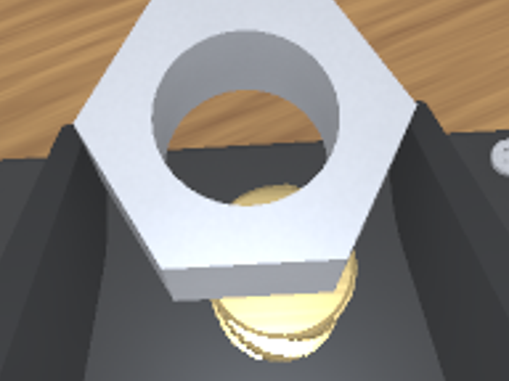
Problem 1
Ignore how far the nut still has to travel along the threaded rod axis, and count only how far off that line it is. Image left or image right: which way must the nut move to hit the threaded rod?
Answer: Image right
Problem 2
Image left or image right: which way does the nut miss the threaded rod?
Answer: Image left
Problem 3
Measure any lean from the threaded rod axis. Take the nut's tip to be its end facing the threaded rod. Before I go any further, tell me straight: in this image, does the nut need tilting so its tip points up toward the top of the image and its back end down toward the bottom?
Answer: Yes
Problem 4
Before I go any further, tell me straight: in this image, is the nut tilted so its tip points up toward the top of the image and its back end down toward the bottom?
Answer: No
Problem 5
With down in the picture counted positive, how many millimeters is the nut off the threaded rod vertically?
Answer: -10 mm
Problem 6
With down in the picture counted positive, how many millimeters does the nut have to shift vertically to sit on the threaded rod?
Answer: 10 mm
